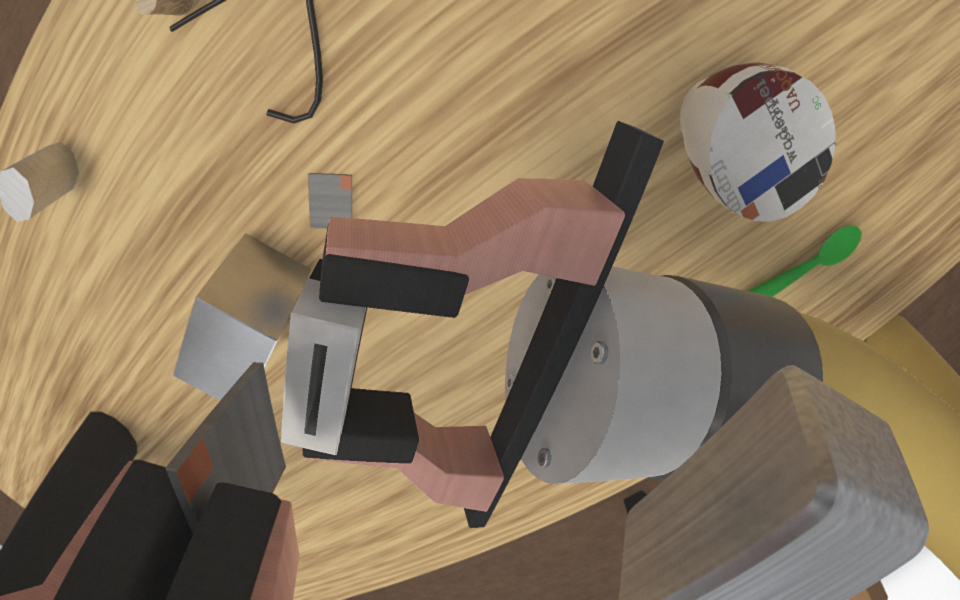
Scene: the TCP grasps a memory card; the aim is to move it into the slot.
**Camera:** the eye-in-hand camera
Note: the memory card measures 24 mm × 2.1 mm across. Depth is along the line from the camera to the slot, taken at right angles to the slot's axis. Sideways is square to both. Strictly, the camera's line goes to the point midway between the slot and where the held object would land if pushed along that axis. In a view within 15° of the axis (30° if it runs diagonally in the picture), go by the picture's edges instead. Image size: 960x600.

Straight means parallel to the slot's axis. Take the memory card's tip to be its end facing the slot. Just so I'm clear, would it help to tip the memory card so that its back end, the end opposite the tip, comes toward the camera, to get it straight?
No
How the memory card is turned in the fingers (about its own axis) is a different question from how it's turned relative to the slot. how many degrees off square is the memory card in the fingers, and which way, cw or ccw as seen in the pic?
9° ccw
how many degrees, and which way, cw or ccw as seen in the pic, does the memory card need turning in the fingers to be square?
9° cw
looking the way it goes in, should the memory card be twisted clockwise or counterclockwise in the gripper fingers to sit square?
clockwise
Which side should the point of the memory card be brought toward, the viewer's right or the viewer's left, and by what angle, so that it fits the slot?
The viewer's left, 8°
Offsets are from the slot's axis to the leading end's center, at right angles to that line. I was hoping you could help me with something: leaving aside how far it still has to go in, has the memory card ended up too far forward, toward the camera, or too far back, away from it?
back
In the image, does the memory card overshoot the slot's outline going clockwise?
No.
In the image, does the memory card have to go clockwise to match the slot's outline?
Yes.
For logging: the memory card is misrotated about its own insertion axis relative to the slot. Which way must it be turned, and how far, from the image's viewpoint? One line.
clockwise 16 degrees
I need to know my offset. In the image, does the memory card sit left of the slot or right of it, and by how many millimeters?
Left of it, 6.7 mm
